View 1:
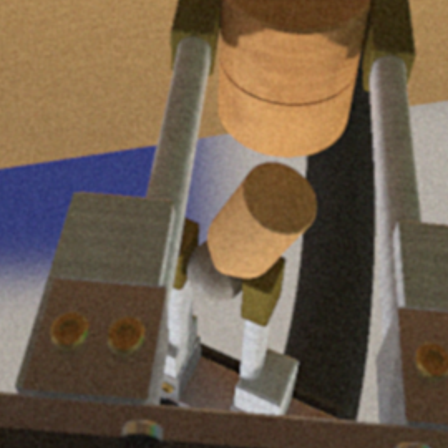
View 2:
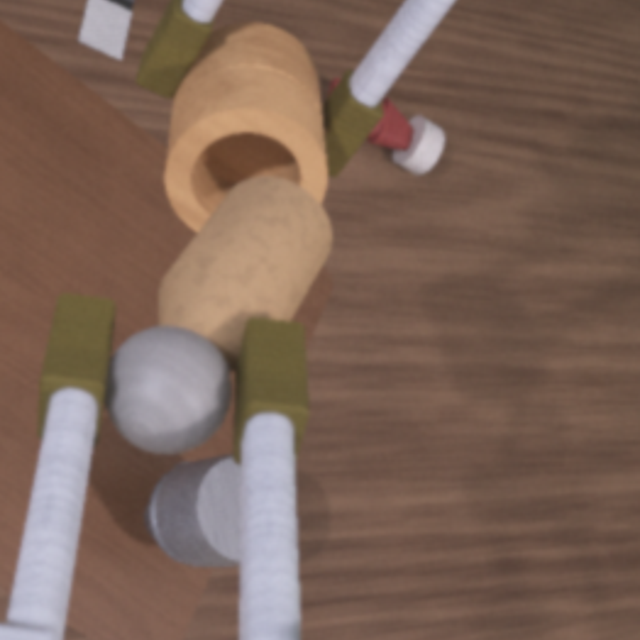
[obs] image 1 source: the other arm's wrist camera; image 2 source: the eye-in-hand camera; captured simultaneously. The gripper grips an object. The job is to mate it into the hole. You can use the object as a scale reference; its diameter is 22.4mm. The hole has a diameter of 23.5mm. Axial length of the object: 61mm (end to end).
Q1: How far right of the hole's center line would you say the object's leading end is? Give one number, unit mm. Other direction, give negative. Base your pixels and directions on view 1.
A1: 2.3

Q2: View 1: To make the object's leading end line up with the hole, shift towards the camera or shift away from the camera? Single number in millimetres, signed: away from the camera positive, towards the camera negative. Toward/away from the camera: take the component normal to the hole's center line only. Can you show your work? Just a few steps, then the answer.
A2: View 1: leading end at (281, 196), hole at (283, 107)
View 2: leading end at (275, 228), hole at (245, 180)
Let g be the gap along the axis, d the offset away from view 1's camera, and s the offset to the right in view 1
s ≈ 2.3 mm
In view 1 it looks 24.6 mm out along the axis: 0.7 g - 0.71 d + 0.01 s = 24.6
In view 2 it looks 8.9 mm out along the axis: 0.54 g + 0.76 d + 0.36 s = 8.9
Solving: g = 26.7 mm, d = -8.3 mm
So: 8.3

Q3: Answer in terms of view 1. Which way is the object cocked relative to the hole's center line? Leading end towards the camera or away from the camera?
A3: Towards
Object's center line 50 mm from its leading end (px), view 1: (219, 268)
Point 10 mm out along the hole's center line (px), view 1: (280, 132)
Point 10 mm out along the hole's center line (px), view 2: (245, 207)
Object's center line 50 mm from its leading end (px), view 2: (170, 385)
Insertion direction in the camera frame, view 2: [0.07, -0.67, 0.74]
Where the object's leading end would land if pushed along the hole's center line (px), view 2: (273, 153)
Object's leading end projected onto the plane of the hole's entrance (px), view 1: (289, 131)

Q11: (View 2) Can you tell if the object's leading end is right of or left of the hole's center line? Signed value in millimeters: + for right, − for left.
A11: 5.9

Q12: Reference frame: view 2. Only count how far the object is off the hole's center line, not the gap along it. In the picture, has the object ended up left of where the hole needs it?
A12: No
